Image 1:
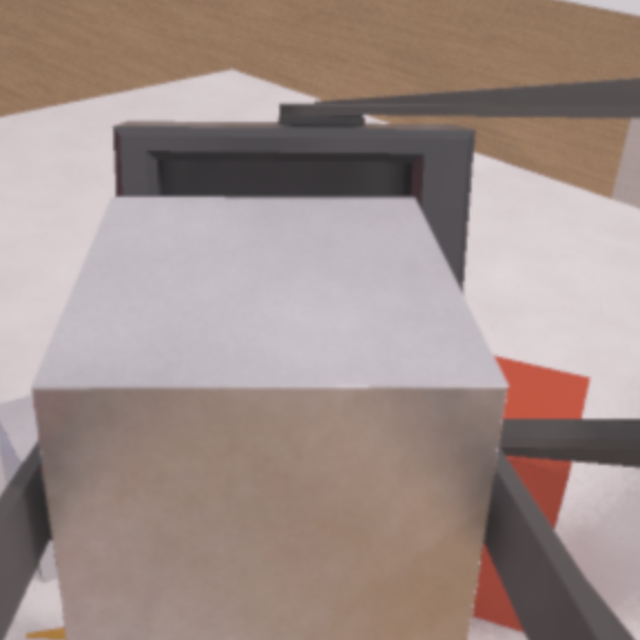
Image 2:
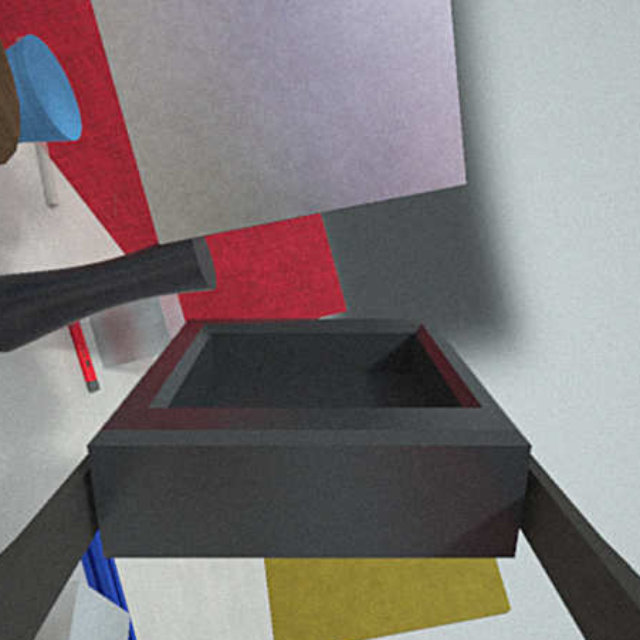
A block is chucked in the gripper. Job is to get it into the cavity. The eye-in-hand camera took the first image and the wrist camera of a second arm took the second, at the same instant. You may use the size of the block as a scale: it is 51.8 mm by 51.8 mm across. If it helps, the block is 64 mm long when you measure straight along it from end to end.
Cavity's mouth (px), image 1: [284, 288]
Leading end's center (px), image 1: [263, 333]
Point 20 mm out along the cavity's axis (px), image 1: [285, 311]
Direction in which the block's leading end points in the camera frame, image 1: [-0.04, -0.49, 0.87]
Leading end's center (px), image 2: [309, 203]
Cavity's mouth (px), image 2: [314, 356]
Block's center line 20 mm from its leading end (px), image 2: [290, 98]
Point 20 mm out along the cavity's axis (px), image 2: [314, 265]
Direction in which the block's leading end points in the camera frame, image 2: [0.19, 0.91, 0.36]
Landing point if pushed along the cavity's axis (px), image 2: [309, 350]
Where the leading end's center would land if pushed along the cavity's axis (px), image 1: [264, 292]

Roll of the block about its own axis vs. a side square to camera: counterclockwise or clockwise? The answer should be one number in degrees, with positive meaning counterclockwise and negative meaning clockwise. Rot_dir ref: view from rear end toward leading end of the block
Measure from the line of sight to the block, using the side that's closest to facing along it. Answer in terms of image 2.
-1

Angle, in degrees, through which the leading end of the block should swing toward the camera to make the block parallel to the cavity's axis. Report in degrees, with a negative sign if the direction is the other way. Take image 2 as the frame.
+1

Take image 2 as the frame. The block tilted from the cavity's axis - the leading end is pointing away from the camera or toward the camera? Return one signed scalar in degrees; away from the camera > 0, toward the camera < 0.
+1

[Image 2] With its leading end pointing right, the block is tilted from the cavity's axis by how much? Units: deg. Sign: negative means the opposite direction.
+11

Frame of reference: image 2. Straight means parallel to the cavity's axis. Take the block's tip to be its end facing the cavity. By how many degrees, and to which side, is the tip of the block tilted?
11° to the right

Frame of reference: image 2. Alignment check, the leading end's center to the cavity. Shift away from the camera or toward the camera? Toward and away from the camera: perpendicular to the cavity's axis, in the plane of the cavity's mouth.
Toward

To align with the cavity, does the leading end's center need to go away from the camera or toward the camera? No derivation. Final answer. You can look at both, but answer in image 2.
Toward
